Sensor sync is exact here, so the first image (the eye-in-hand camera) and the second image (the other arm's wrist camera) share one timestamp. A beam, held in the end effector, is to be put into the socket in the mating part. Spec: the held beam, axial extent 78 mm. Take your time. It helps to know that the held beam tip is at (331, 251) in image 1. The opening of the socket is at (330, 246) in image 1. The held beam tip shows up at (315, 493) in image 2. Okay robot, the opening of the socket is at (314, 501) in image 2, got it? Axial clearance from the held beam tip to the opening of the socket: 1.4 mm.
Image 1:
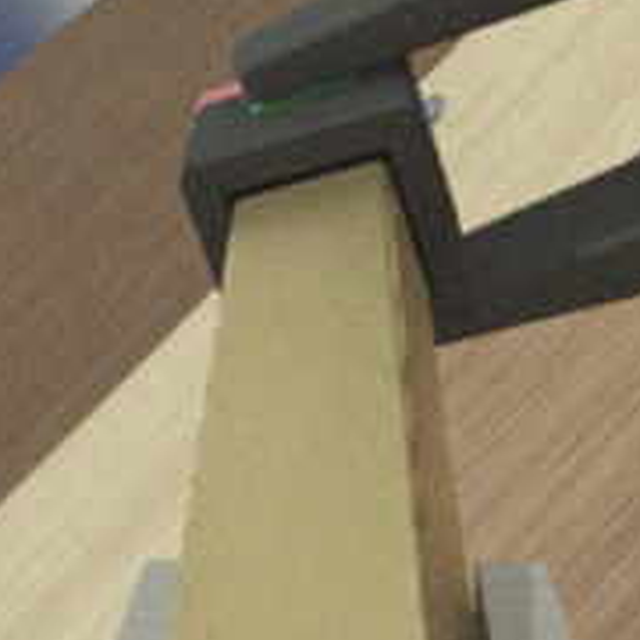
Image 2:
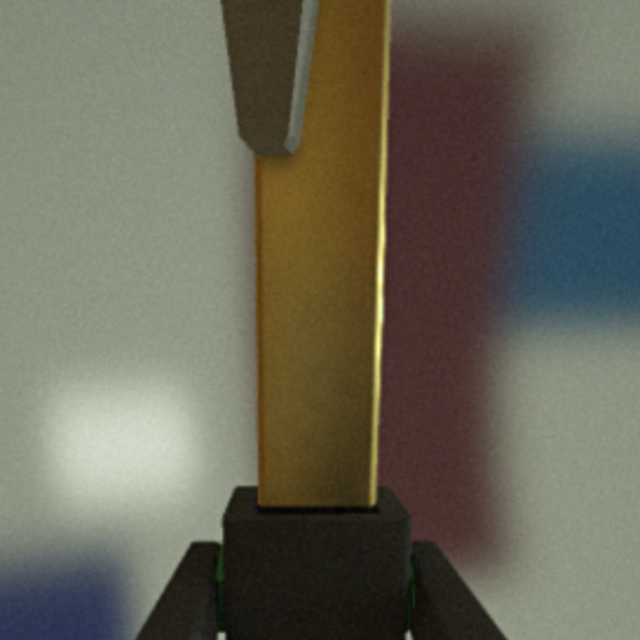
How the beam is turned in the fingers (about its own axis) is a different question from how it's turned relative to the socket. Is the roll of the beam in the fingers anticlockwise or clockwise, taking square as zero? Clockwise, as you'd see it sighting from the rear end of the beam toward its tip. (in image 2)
anticlockwise
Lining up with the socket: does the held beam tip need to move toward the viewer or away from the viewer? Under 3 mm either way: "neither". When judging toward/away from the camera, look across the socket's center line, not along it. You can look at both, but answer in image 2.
neither
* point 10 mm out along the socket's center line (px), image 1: (330, 287)
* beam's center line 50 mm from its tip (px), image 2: (317, 195)
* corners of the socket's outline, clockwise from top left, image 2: (256, 489), (367, 489), (382, 514), (251, 514)
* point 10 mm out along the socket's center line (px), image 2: (314, 446)
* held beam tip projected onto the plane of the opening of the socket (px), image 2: (314, 501)
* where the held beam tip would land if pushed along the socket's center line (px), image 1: (331, 245)
